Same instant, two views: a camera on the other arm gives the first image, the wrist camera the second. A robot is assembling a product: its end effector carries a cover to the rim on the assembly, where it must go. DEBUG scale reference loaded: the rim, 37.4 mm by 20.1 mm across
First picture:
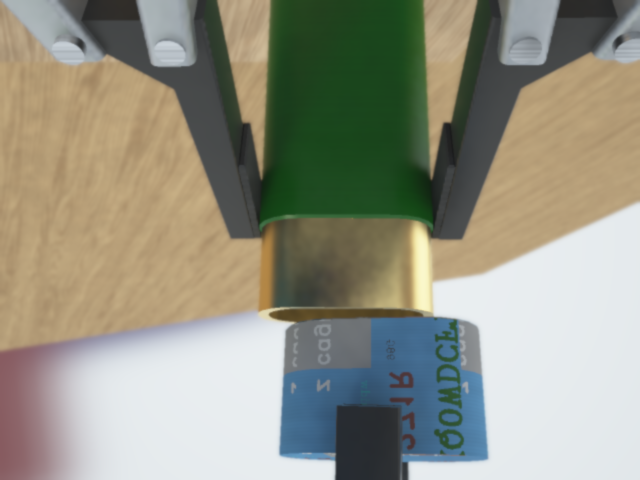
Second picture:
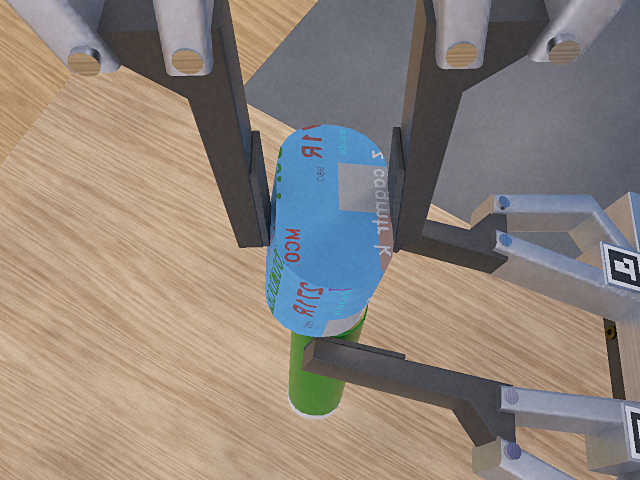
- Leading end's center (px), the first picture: (380, 332)
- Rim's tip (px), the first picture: (345, 316)
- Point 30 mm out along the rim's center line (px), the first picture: (345, 465)
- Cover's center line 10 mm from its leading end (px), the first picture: (381, 378)
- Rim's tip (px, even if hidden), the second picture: (339, 239)
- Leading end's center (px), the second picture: (315, 258)
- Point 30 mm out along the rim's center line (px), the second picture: (351, 170)
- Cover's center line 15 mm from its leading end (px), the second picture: (325, 227)
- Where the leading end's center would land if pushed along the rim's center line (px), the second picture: (315, 262)
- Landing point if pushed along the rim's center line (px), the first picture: (380, 320)
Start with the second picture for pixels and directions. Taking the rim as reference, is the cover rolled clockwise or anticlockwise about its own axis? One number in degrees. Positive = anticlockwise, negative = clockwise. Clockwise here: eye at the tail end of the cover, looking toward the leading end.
+7.6
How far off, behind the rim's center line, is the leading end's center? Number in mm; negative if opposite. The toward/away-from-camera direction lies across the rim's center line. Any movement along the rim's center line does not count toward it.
-7.8
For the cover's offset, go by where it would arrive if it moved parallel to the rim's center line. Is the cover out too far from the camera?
No
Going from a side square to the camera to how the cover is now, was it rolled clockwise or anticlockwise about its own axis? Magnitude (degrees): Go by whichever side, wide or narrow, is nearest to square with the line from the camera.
15.9° anticlockwise
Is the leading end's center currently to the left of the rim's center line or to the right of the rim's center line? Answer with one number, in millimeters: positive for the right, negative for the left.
-5.4
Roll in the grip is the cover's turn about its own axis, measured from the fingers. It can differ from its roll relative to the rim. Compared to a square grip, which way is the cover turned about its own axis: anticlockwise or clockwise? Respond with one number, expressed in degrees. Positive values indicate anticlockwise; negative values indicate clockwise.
-0.2
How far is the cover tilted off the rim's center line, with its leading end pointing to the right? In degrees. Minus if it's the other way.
-5.6
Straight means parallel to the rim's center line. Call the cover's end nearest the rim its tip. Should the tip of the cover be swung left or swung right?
It should be swung right.
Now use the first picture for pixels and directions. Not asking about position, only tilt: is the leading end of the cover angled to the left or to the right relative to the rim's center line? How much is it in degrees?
0.4° right
